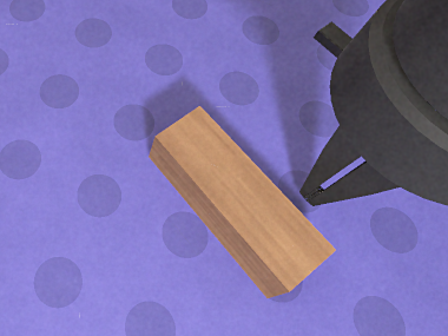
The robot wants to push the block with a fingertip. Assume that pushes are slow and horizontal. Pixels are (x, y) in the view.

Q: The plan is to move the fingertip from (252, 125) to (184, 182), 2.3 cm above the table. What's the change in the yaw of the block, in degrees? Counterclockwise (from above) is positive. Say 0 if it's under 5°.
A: 34
